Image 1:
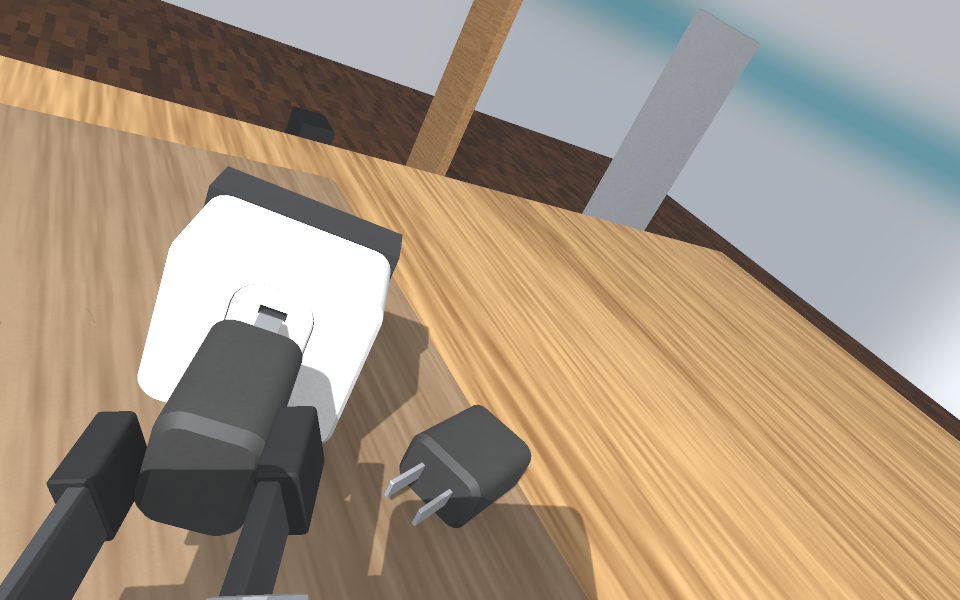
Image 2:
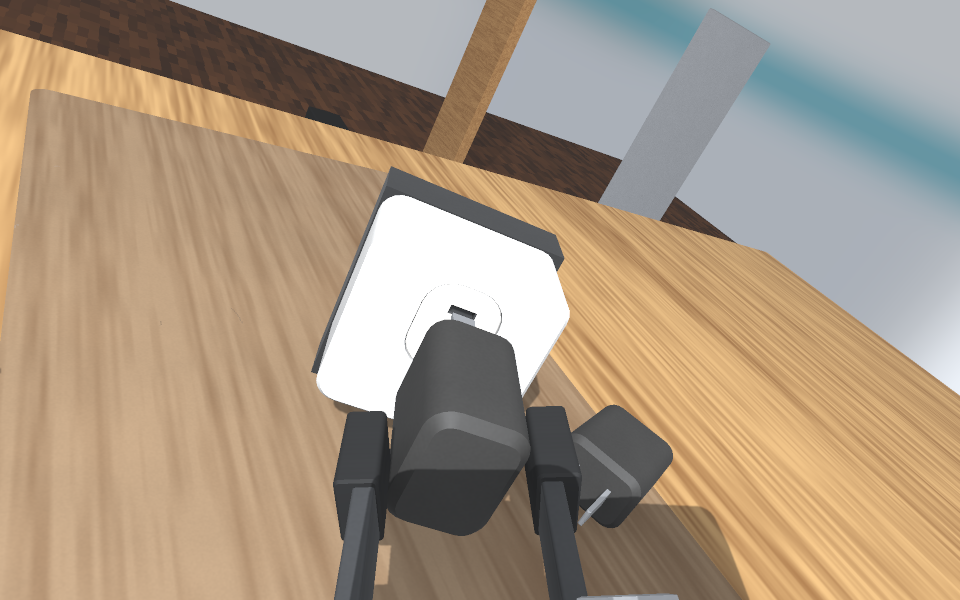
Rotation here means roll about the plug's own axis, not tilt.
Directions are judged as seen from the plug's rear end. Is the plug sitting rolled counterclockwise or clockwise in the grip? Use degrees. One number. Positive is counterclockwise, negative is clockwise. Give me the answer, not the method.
-25
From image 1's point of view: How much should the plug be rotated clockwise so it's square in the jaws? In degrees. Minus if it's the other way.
-25
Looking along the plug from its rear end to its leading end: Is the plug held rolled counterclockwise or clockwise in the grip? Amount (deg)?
Clockwise, 25°
